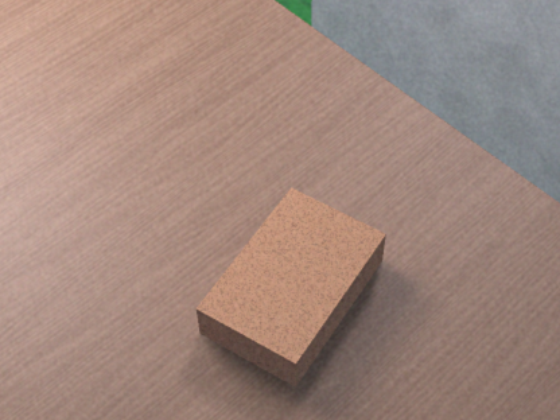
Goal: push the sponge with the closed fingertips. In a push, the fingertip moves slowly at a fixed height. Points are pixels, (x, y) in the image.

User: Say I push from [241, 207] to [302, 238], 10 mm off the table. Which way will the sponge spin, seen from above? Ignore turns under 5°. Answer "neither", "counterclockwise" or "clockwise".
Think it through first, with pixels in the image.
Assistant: In the image, it goes mostly right.
The center of mass is at [293, 283].
The push's line passes above the center of mass.
Pushing right, above the center of mass, turns it clockwise.
Answer: clockwise
